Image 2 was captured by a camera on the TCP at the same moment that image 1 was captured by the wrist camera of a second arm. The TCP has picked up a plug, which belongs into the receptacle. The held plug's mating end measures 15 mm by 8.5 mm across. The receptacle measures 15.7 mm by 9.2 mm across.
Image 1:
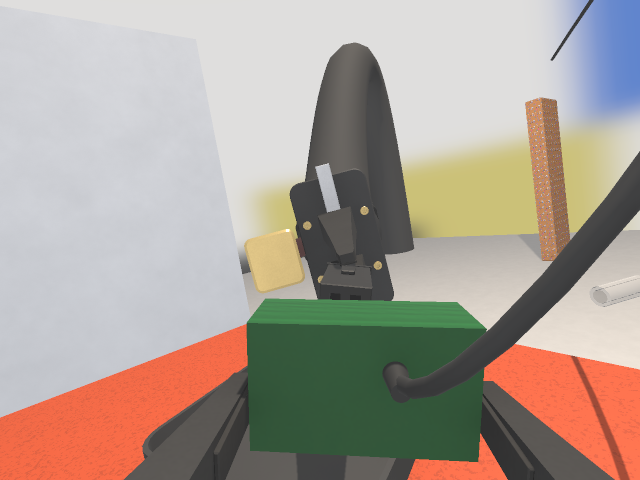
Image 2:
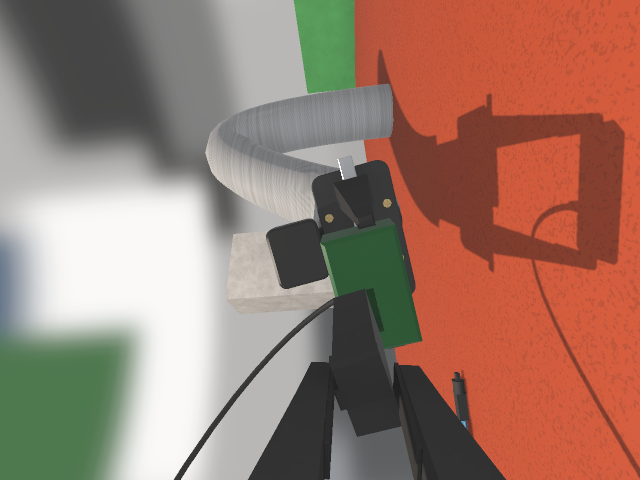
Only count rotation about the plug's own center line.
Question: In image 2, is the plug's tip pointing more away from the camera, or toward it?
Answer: Away
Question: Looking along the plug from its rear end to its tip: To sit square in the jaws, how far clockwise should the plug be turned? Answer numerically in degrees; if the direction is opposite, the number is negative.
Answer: 18
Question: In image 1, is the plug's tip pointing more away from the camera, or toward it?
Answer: Toward
